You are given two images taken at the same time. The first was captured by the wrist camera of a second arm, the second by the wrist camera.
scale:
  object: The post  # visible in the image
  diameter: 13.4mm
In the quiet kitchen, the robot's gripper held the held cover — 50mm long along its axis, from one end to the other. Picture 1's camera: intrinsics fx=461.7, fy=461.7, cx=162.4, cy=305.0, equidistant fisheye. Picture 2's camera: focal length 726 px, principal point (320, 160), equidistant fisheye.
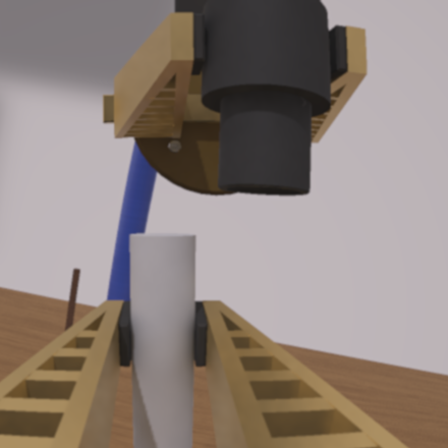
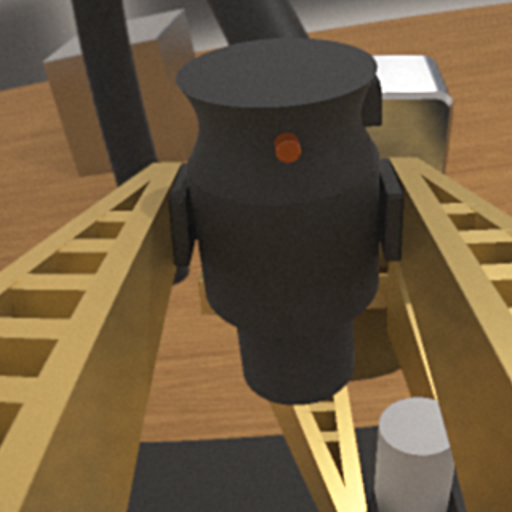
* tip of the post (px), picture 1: (162, 234)
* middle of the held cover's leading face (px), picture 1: (263, 191)
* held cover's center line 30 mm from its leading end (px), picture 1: (266, 46)
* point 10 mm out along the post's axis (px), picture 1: (162, 185)
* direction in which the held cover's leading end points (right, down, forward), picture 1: [-0.04, 0.99, 0.16]
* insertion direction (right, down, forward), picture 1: [0.00, 0.98, 0.20]
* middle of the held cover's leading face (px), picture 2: (298, 367)
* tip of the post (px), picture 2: (420, 425)
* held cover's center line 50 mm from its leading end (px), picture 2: (276, 68)
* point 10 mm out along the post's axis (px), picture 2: (425, 380)
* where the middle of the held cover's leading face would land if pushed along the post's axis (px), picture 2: (299, 406)
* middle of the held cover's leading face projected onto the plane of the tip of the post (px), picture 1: (263, 237)
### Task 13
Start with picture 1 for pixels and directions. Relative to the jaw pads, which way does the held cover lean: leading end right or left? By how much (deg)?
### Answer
left, 2°
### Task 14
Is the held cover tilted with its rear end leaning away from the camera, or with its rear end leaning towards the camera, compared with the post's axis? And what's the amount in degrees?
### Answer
away, 2°
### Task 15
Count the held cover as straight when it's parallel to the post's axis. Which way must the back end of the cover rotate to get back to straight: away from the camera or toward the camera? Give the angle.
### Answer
Toward the camera, 2°
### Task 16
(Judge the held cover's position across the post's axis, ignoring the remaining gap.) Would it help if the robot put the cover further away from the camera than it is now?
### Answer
Yes
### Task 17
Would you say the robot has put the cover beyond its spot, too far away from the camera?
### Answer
No
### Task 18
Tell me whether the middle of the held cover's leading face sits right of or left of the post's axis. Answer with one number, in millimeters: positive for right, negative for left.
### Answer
+19.9
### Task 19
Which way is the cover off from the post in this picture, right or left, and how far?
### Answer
Right, 19.9 mm
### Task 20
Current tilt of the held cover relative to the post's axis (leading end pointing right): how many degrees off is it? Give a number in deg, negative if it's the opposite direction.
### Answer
-2
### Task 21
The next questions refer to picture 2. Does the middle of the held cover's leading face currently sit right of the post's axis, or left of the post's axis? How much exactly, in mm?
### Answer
left, 20.0 mm
